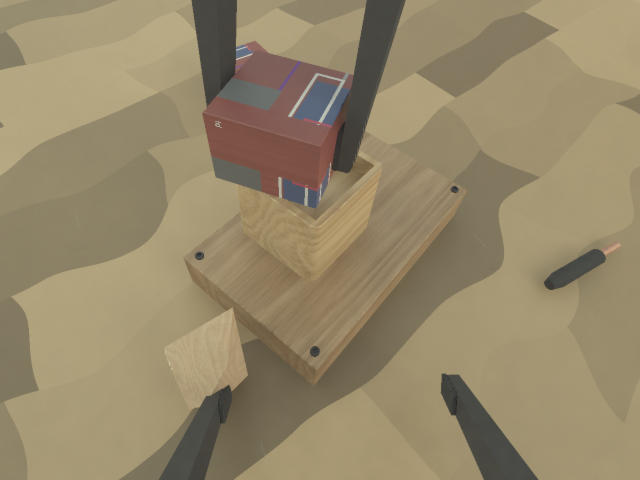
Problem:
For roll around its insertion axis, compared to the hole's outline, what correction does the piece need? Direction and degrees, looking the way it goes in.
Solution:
Clockwise 20°

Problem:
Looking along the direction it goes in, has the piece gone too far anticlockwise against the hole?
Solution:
Yes

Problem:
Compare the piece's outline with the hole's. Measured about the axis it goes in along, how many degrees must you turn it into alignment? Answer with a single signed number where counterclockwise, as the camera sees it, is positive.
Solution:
-20 degrees

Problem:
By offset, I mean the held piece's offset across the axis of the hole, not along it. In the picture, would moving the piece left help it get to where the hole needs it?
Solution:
No

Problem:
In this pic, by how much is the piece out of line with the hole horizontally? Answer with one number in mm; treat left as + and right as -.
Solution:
+9.6 mm

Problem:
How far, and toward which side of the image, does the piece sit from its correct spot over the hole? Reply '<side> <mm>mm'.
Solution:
left 9.6mm

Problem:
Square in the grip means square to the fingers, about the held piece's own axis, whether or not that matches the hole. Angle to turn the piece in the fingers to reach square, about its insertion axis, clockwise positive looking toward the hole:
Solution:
-2°

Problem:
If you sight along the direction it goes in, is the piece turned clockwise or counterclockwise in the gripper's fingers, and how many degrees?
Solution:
Clockwise, 2 degrees

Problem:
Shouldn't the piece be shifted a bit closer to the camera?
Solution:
No
